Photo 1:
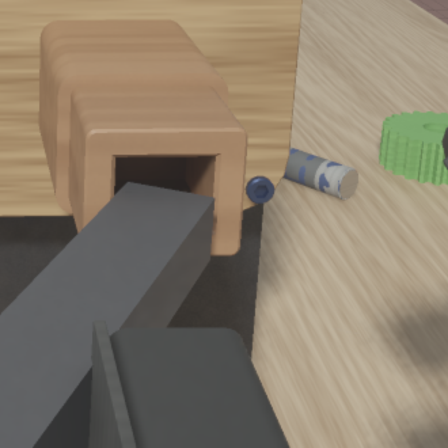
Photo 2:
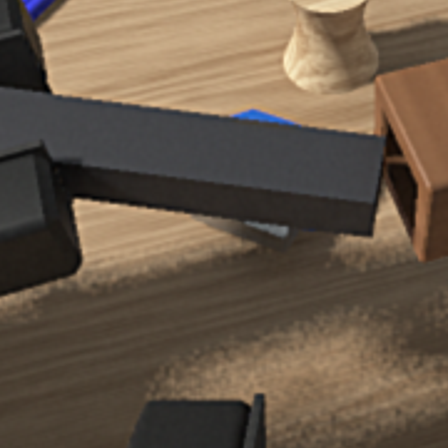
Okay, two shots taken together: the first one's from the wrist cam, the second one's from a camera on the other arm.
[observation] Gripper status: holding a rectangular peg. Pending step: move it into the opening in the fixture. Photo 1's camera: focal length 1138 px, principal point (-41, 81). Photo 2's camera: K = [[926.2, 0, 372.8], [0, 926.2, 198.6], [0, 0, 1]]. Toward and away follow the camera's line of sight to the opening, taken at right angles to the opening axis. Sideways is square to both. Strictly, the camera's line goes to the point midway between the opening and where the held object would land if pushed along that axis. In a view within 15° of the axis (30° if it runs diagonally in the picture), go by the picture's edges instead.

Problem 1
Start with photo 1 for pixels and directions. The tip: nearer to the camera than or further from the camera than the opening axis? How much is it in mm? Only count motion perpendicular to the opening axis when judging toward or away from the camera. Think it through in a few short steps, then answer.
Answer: Photo 1: tip at (168, 220), opening at (164, 194)
Photo 2: tip at (379, 187), opening at (398, 171)
Let g be the gap along the axis, d the offset away from photo 1's camera, and s the offset to the right in photo 1
s ≈ -1.0 mm
In photo 1 it looks 3.5 mm out along the axis: 0.43 g + 0.9 d + 0.01 s = 3.5
In photo 2 it looks 3.4 mm out along the axis: 0.97 g + 0.11 d - 0.2 s = 3.4
Solving: g = 3.0 mm, d = 2.5 mm
=> 2.5 mm further
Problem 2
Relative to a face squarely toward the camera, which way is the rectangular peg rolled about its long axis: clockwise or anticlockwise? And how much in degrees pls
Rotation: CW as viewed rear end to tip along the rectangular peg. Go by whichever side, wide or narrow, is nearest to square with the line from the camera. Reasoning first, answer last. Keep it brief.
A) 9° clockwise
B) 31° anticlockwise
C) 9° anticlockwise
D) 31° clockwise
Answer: Across its tip, its midline runs from (126, 212) to (212, 229)
Square to the camera, that would run from (133, 192) to (204, 248)
So it's rolled about 31° anticlockwise
=> B
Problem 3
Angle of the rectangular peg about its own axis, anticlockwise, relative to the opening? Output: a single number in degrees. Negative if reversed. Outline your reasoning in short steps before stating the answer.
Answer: Across its tip, its midline runs from (126, 212) to (212, 229)
Matched to the opening, that would run from (126, 212) to (212, 228)
So it's rolled about 1° clockwise
=> -1
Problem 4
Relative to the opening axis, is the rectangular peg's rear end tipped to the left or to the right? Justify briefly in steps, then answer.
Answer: Tip at (168, 220)
50 mm back along its center line: (30, 393)
If it were straight, that would be at (263, 428)
The difference has a component of 198.6 px to the left
At about 9.87 px/mm, that's 198.6 / 9.87 = 20.1 mm
Its rear end leans asin(20.1 / 50) = 24° that way, so its tip points to the right
=> Left
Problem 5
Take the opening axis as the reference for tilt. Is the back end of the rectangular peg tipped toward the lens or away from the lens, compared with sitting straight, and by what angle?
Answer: Toward the lens, 13°
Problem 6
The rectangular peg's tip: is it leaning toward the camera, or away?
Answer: away
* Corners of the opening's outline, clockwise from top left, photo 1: (116, 158), (216, 157), (212, 230), (113, 231)
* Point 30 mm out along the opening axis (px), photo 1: (211, 294)
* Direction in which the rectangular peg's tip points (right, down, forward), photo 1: [0.44, -0.25, 0.86]
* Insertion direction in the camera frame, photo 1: [-0.01, -0.30, 0.96]
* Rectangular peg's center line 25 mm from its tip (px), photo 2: (217, 166)
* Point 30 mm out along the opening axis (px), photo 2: (201, 223)
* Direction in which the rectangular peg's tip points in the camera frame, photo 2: [0.99, 0.13, -0.06]
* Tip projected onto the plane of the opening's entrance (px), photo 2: (397, 182)
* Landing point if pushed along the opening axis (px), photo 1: (164, 211)
